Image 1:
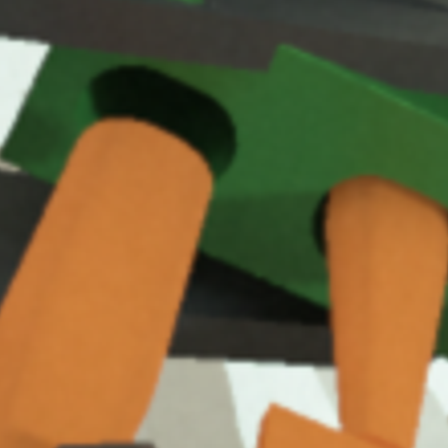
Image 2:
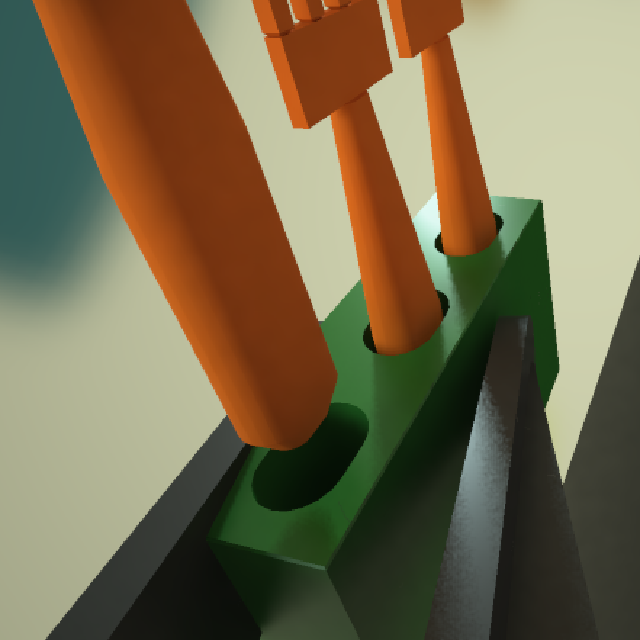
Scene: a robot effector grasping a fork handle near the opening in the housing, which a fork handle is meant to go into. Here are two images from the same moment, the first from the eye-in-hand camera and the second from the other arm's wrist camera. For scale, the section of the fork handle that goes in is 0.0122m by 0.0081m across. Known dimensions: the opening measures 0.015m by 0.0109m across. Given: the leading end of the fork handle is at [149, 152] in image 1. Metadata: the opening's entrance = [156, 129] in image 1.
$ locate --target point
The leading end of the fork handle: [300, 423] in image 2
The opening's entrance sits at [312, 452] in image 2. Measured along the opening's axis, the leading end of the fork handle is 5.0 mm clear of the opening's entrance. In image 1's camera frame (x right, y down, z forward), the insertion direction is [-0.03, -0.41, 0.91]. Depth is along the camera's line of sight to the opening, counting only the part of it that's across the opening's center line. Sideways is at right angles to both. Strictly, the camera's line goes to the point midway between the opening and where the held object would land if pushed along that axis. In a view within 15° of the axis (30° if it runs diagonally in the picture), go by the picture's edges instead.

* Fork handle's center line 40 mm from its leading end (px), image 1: [58, 404]
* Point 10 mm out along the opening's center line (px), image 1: [139, 177]
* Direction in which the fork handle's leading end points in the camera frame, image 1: [-0.02, -0.41, 0.91]
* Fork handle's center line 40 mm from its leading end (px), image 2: [156, 97]
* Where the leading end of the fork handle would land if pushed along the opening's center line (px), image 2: [312, 451]
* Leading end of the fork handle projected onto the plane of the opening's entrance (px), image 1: [158, 128]
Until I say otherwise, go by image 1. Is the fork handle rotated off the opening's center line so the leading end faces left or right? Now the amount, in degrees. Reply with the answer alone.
Right, 0.2 degrees
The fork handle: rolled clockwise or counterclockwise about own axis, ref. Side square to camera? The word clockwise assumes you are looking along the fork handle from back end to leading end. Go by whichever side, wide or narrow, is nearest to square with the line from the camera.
Clockwise
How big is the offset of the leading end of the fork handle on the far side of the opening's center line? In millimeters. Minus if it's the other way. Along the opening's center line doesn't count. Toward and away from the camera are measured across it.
-0.1
